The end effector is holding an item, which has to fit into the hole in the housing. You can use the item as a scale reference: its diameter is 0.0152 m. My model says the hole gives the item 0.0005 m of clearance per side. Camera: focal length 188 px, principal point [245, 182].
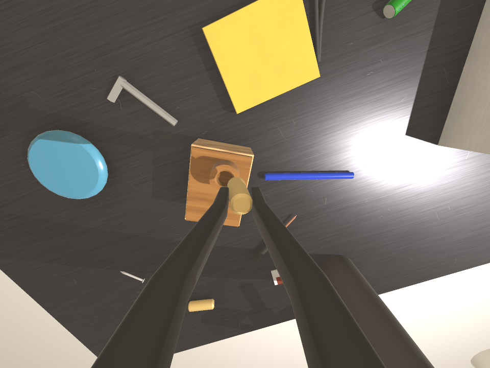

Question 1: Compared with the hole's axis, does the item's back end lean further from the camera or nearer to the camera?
nearer
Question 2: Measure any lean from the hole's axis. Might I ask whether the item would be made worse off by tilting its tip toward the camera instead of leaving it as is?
No
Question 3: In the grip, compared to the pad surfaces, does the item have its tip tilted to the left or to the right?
left
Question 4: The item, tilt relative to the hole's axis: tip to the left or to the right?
left
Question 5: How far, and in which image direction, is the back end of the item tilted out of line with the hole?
4° to the right
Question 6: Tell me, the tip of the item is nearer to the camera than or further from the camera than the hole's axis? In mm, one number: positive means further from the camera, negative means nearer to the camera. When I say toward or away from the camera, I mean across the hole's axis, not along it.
-2.9
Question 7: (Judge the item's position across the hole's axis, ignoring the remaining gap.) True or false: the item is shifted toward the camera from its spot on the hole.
True
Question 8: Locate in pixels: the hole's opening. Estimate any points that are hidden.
[224, 179]
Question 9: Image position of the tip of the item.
[236, 184]
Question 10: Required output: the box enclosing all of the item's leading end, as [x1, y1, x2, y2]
[229, 178, 242, 191]
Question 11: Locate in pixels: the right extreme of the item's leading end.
[242, 184]
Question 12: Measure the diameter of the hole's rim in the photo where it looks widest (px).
17
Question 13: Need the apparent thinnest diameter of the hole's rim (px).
16
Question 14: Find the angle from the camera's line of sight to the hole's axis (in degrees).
20
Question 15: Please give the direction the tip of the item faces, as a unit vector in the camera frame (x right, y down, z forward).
[-0.14, -0.30, 0.94]
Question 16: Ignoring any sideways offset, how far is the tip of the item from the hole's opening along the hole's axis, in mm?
Can't tell exactly from this far: probably 14 to 33 mm. A closer look would help.
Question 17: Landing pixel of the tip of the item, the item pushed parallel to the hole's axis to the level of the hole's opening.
[235, 177]
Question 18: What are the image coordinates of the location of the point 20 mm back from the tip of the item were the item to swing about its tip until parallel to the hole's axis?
[236, 194]
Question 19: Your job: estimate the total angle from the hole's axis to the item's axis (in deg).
5
